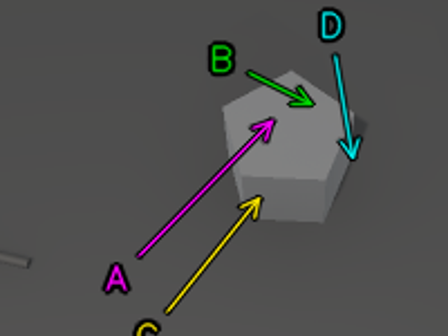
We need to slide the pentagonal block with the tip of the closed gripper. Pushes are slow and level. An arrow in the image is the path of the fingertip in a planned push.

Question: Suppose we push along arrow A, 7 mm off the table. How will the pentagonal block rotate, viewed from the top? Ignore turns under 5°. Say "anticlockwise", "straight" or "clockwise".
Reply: clockwise
